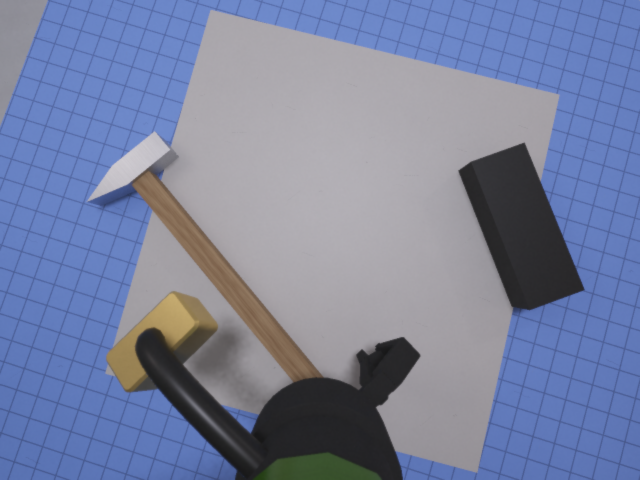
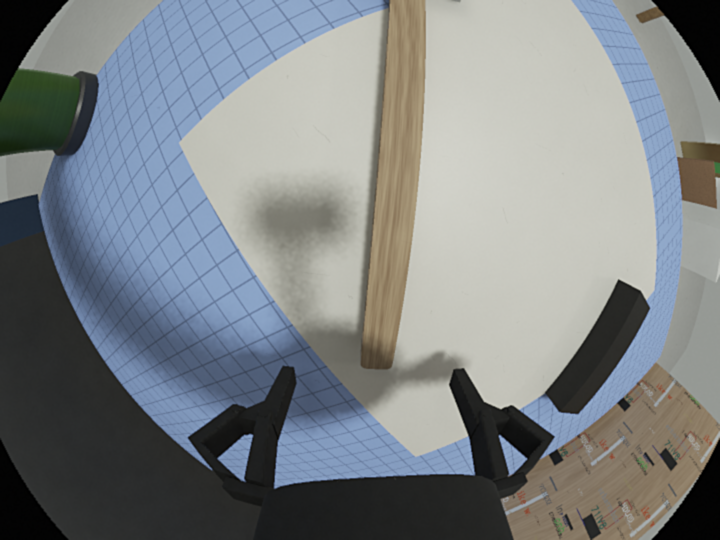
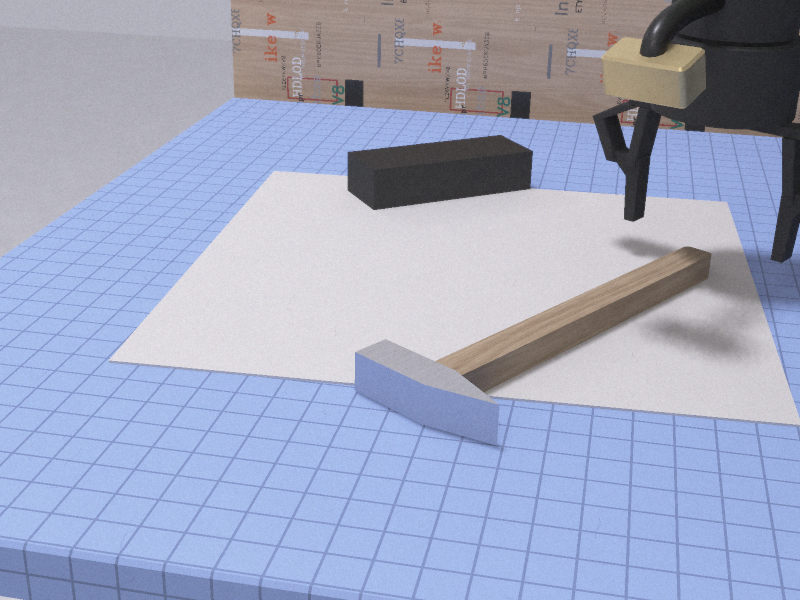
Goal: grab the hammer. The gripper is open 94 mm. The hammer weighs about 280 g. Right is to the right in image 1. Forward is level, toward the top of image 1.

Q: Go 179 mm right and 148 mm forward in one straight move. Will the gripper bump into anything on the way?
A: Yes
